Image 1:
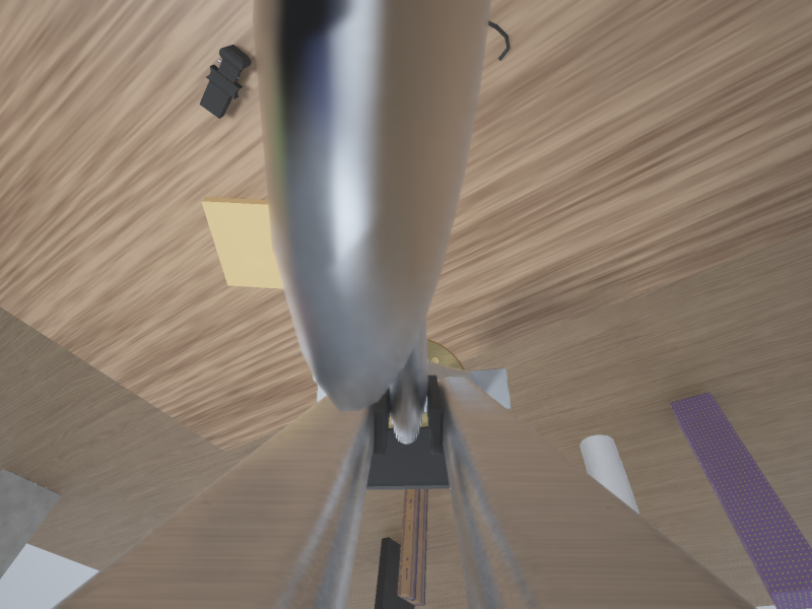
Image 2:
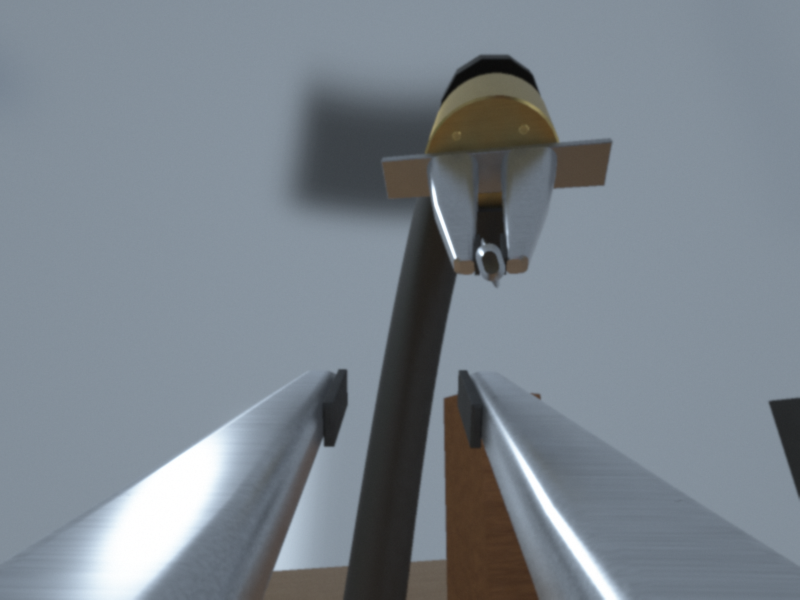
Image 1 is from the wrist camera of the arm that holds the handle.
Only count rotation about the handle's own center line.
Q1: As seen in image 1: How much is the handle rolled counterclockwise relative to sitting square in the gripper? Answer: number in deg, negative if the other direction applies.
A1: -16

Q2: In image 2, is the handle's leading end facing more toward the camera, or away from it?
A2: Toward
